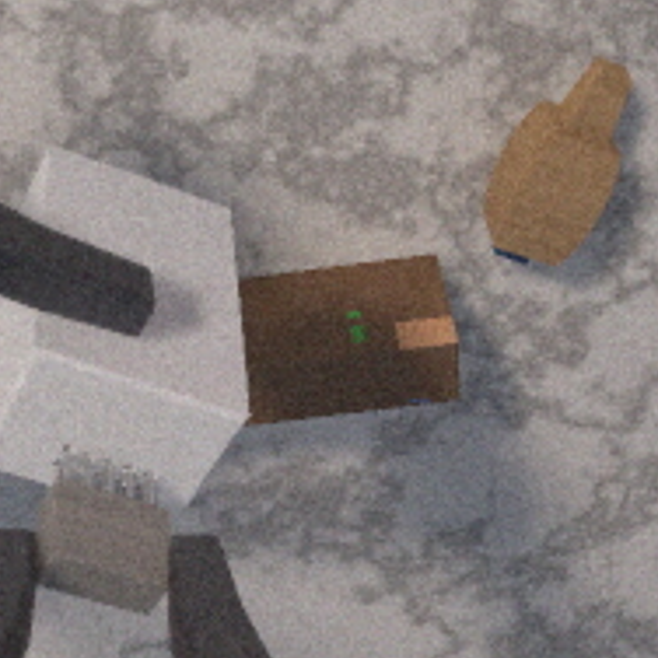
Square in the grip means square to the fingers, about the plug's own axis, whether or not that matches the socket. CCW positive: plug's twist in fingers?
-22°
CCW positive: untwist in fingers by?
+22°
